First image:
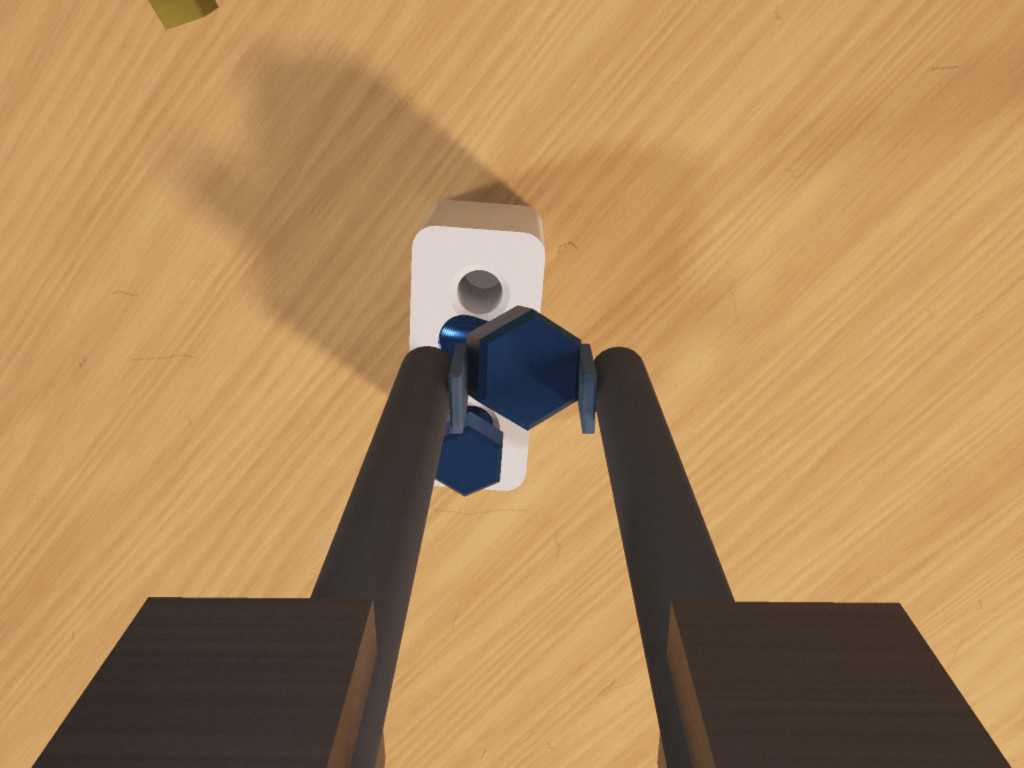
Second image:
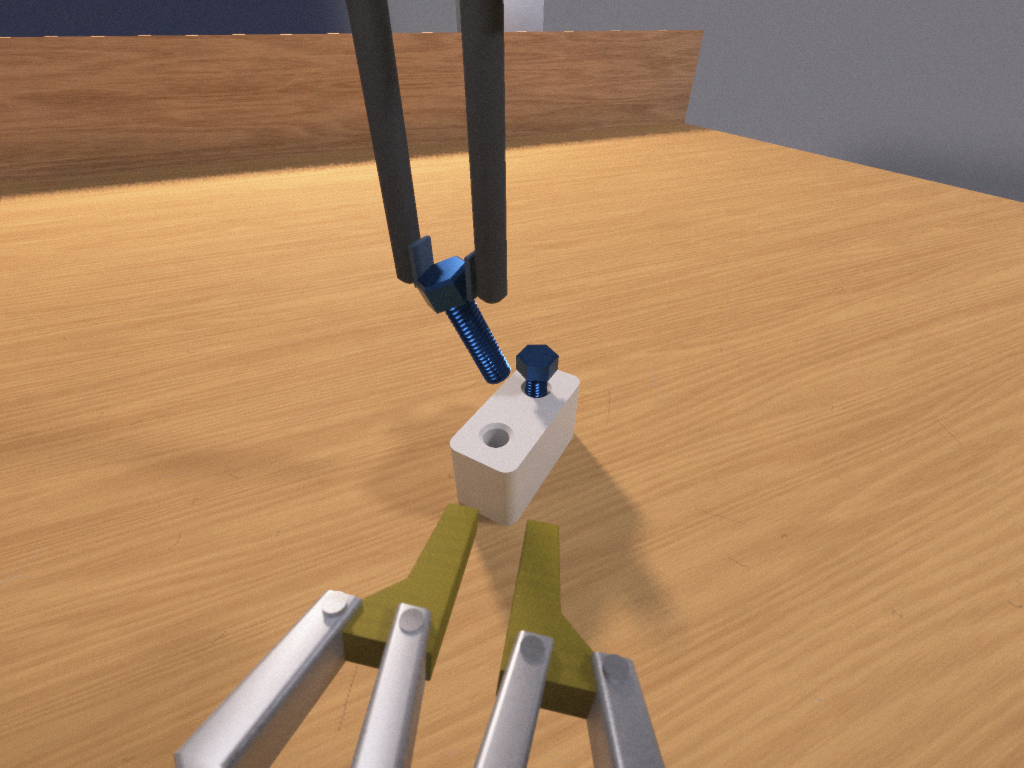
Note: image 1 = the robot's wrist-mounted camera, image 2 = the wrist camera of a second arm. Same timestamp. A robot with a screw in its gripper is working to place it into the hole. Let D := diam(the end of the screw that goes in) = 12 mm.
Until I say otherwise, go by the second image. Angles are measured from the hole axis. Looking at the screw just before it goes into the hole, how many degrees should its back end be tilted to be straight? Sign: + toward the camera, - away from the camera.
-2°

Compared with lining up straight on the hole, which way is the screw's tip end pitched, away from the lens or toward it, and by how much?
Away from the lens, 2°

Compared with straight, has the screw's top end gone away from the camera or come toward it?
Toward

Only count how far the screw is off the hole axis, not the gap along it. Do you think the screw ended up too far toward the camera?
Yes

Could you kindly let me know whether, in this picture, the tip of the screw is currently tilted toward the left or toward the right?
The tip is tilted toward the right.

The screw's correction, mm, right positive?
-1.9 mm

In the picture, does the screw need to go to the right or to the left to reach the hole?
It needs to go to the left.
